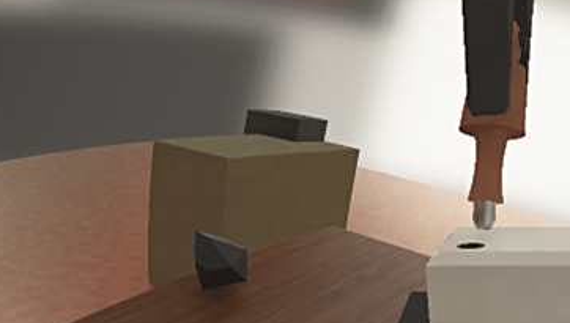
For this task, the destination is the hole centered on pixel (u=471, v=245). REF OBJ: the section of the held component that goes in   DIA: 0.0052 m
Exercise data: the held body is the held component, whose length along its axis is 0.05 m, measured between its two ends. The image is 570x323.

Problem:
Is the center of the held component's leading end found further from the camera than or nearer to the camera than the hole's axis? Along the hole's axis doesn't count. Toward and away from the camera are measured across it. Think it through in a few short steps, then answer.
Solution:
Leading end at (483, 229), hole at (471, 245)
Gap along the axis ≈ 1.5 mm
Pushed straight in, it lands at (483, 235)
Its miss has a component of 9.8 px further from the camera
Scale that way ≈ 1.02 px/mm
Offset = 9.8 / 1.02 = 9.6 mm
Final answer: Further
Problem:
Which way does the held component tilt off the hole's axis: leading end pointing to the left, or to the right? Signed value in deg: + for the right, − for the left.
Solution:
-6
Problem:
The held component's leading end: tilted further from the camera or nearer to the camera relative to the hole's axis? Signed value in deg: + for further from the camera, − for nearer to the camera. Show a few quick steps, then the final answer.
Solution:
If it were straight, the held component would be seen about 79° from end-on
It's seen about 93° from end-on
Its back end leans 93 - 79 = 14° further from the camera, so its leading end points nearer to the camera
Final answer: -14
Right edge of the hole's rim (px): (485, 245)
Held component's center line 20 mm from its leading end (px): (491, 141)
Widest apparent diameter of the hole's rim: 28 px
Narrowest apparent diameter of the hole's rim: 6 px
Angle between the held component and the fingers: 5°
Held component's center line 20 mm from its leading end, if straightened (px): (481, 138)
